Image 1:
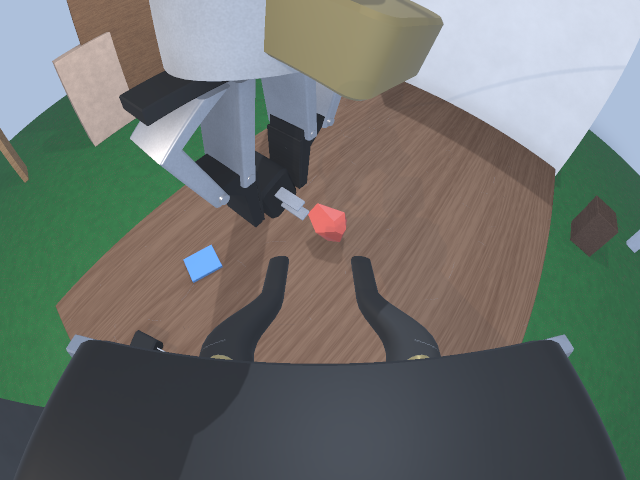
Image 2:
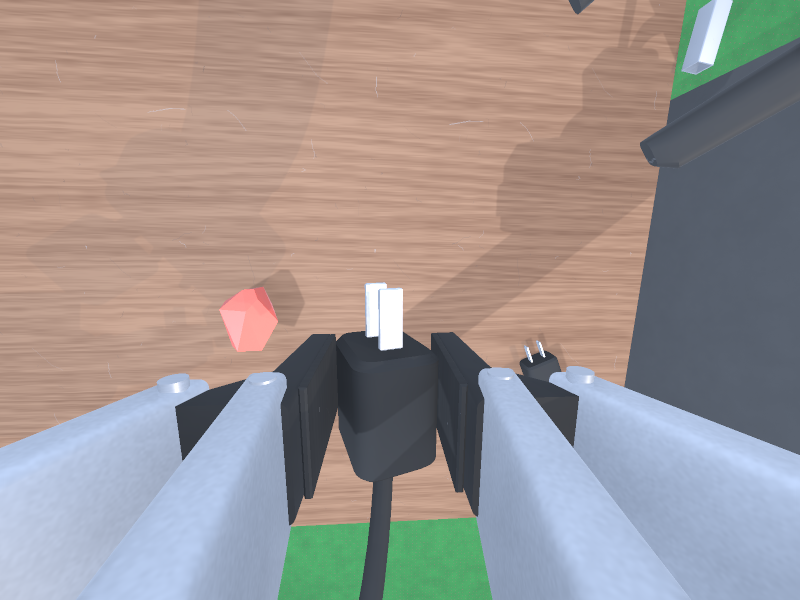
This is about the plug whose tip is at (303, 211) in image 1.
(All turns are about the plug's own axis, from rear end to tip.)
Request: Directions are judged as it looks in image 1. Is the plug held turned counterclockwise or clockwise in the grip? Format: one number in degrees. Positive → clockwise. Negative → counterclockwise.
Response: -19

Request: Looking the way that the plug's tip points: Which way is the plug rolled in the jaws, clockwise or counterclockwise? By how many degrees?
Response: Clockwise, 19°

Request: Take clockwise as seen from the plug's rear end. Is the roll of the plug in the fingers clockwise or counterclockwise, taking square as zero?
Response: Clockwise

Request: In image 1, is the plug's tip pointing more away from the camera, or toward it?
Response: Toward
